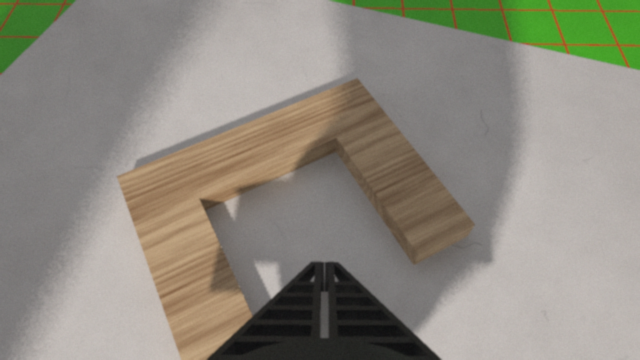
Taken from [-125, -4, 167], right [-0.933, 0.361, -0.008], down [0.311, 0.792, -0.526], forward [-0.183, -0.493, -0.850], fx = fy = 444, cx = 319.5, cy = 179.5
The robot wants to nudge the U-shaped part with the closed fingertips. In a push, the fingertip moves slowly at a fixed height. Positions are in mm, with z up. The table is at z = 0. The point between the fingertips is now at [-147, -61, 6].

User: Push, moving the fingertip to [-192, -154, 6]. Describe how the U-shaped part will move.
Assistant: It slides, and turns counterclockwise by about 25° (seen from above).

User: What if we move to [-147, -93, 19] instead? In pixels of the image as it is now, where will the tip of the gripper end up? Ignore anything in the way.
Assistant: [294, 181]
